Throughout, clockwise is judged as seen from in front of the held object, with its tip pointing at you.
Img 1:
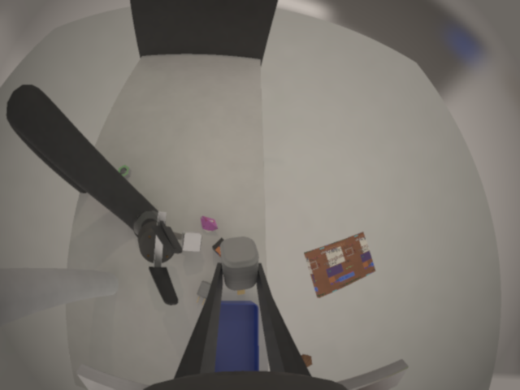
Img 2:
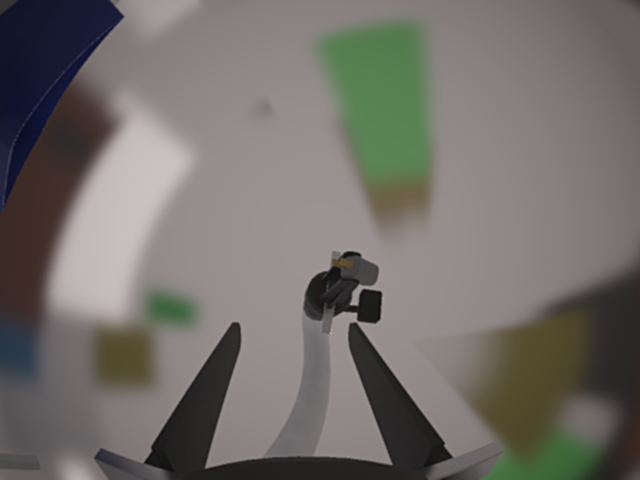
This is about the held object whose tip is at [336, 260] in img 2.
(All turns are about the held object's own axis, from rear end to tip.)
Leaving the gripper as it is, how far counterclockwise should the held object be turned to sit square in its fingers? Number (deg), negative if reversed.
10
